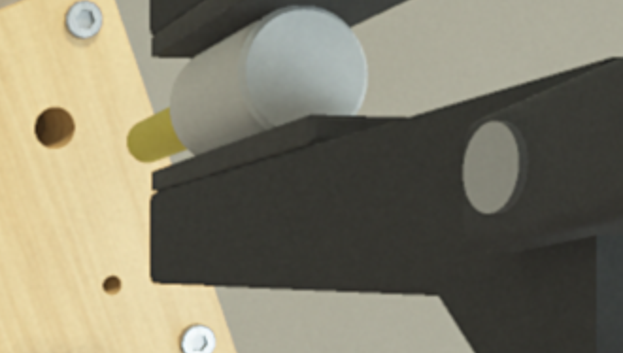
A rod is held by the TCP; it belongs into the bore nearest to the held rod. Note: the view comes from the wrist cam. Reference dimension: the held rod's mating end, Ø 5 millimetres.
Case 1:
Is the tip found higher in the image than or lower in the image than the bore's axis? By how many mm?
0.4 mm lower

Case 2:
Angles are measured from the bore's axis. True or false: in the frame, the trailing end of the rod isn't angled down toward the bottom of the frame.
True

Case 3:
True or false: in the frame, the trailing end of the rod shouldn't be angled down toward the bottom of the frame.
False
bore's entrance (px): [54, 128]
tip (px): [147, 141]
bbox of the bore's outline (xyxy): [33, 106, 75, 149]
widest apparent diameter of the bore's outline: 43 px
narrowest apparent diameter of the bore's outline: 41 px
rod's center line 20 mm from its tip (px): [212, 113]
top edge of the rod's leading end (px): [146, 120]
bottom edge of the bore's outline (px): [54, 149]
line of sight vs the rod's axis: 20°

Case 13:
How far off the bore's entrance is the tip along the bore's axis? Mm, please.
Hard to tell from nearly end-on: probably 24 to 43 mm. A look from the side would settle it.
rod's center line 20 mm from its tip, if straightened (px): [212, 150]
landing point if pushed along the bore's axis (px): [57, 130]
